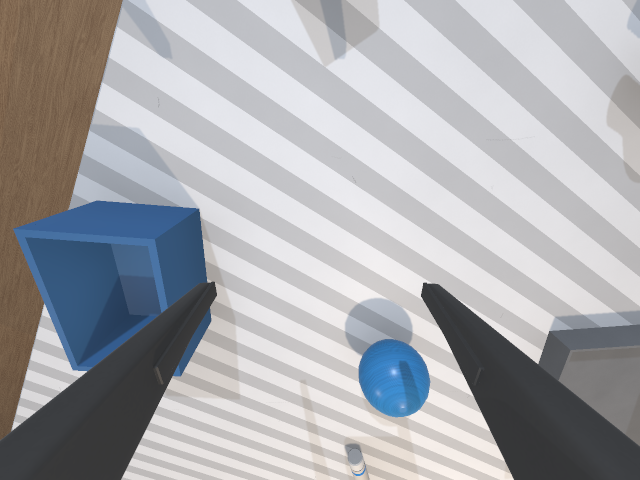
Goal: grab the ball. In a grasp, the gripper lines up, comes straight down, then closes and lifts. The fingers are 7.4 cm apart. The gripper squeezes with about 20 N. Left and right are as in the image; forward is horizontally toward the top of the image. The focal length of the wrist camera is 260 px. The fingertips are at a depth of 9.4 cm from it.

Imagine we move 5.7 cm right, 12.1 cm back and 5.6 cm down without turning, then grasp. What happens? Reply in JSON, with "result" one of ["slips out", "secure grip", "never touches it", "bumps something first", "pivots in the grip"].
{"result": "secure grip"}
